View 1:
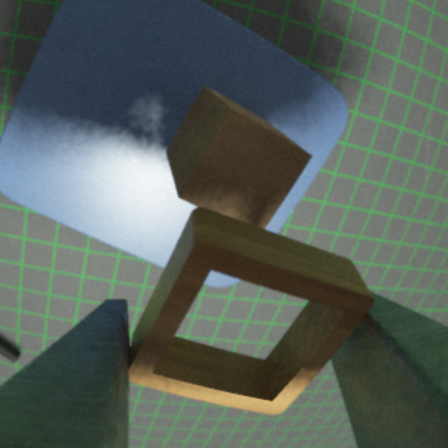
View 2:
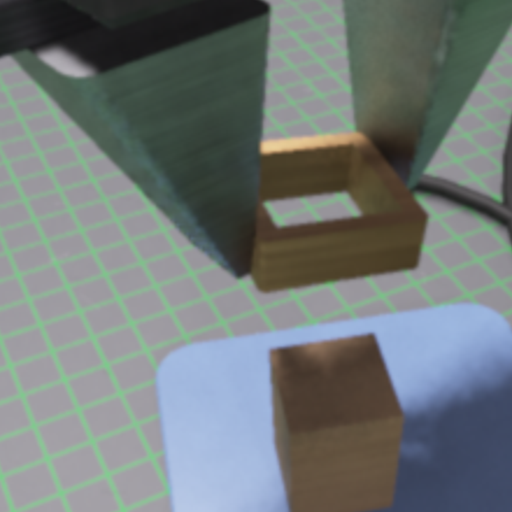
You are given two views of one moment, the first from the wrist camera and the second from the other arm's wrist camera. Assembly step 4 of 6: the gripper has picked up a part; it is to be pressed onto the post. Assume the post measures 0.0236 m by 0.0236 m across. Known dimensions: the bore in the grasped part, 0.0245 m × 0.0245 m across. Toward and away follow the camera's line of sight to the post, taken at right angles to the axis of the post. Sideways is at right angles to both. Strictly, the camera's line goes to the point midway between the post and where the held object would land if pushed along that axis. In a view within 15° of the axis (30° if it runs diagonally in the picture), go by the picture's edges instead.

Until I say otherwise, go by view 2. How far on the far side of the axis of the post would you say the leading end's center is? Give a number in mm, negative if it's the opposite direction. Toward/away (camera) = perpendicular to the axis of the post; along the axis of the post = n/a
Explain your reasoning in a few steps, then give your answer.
View 2: leading end at (312, 232), post at (334, 381)
View 1: leading end at (240, 304), post at (247, 176)
Let g be the gap along the axis, d the offset away from view 2's camera, and s the offset to the right in view 2
s ≈ -4.9 mm
In view 2 it looks 29.2 mm out along the axis: 0.65 g + 0.76 d + 0.02 s = 29.2
In view 1 it looks -14.7 mm across the axis (right is positive): -0.98 d - 0.18 s = -14.7
Solving: g = 26.5 mm, d = 15.9 mm
Answer: 15.9

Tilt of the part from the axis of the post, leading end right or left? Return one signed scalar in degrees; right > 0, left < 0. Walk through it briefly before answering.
Leading end at (312, 232)
10 mm back along its center line: (317, 188)
If it were straight, that would be at (312, 191)
The difference has a component of 4.3 px right
At about 5.29 px/mm, that's 4.3 / 5.29 = 0.8 mm
Its back end leans asin(0.8 / 10) = 5° that way, so its leading end points left
Answer: -5

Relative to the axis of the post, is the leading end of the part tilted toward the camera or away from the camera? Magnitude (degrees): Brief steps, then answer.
Leading end at (312, 232)
10 mm back along its center line: (317, 188)
If it were straight, that would be at (312, 191)
The difference has a component of 3.1 px away from the camera
At about 3.27 px/mm, that's 3.1 / 3.27 = 0.9 mm
Its back end leans asin(0.9 / 10) = 5° that way, so its leading end points toward the camera
Answer: toward, 5°

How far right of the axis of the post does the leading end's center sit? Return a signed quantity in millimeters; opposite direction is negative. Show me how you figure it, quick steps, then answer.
Leading end at (312, 232), post at (334, 381)
Gap along the axis ≈ 26.6 mm
Pushed straight on, it lands at (312, 325)
Its miss has a component of 23.0 px left
Scale that way ≈ 4.66 px/mm
Offset = 23.0 / 4.66 = 4.9 mm
Answer: -4.9

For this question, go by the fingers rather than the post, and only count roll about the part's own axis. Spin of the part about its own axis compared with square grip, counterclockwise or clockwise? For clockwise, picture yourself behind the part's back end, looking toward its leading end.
clockwise

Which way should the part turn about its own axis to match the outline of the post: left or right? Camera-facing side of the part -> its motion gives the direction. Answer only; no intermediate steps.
left

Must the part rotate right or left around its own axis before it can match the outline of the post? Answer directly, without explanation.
left

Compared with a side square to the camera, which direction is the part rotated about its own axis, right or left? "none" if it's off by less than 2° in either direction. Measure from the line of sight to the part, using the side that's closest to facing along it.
right

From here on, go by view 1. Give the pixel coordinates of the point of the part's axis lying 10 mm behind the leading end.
(246, 341)

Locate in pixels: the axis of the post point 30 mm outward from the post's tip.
(293, 241)

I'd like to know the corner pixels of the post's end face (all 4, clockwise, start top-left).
(230, 107), (312, 156), (259, 236), (177, 197)

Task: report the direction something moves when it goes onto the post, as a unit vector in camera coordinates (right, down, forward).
[-0.04, -0.35, 0.94]

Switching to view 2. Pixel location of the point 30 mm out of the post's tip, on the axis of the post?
(337, 274)

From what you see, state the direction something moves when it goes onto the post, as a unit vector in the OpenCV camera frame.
[-0.02, 0.65, 0.76]

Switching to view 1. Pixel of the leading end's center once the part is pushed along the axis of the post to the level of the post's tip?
(214, 235)
